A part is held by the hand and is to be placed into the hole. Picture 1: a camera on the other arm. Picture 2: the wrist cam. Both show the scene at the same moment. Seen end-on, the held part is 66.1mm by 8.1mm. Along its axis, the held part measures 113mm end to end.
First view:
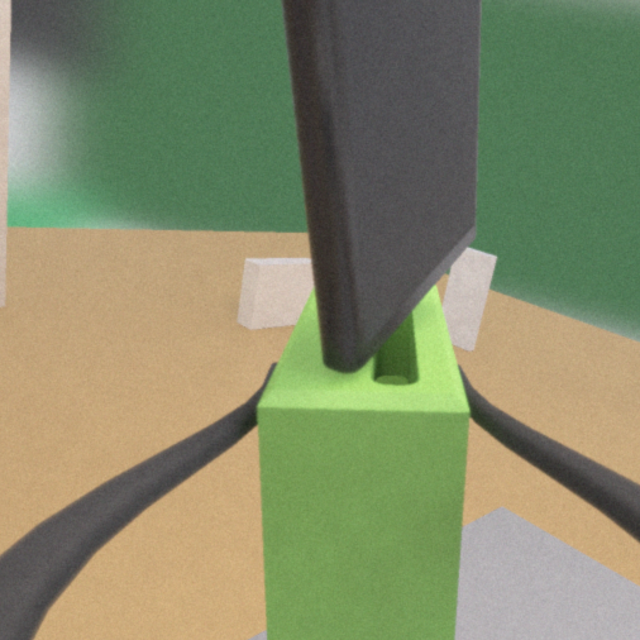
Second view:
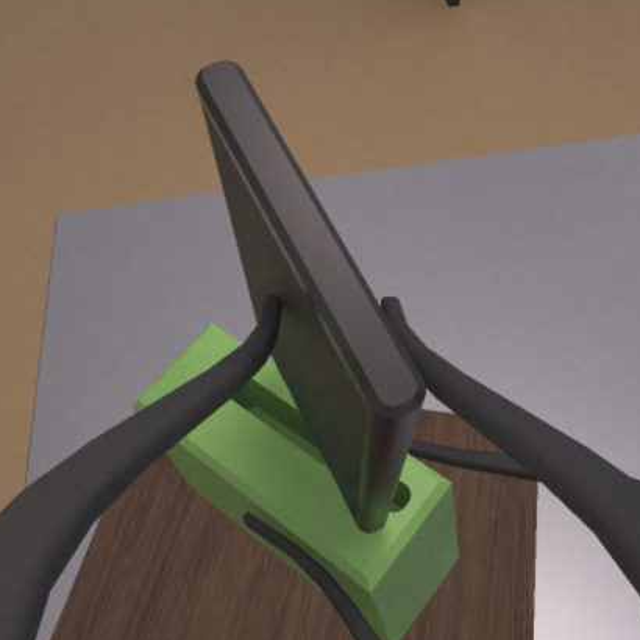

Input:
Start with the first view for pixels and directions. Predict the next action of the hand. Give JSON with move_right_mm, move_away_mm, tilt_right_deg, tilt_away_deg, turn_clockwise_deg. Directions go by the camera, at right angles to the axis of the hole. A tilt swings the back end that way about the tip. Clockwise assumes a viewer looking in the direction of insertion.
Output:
{"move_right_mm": -3.3, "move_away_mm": 2.5, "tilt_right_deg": 4, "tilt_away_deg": 13, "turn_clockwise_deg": -25}
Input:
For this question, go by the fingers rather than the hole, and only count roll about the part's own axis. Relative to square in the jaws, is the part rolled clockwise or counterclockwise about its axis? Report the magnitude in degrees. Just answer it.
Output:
counterclockwise, 27.5°
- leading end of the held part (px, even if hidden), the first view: x=411, y=294
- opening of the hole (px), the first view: x=394, y=329
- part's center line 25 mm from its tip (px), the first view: x=407, y=179
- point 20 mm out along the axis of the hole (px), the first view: x=397, y=238
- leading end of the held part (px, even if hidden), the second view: x=319, y=419
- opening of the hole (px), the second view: x=309, y=436
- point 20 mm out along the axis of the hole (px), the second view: x=296, y=403
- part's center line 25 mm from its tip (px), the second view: x=316, y=391
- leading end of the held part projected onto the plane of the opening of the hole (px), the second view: x=324, y=433
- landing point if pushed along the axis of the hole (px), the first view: x=409, y=333
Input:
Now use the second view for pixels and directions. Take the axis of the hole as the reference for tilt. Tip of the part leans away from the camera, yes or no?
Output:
Yes
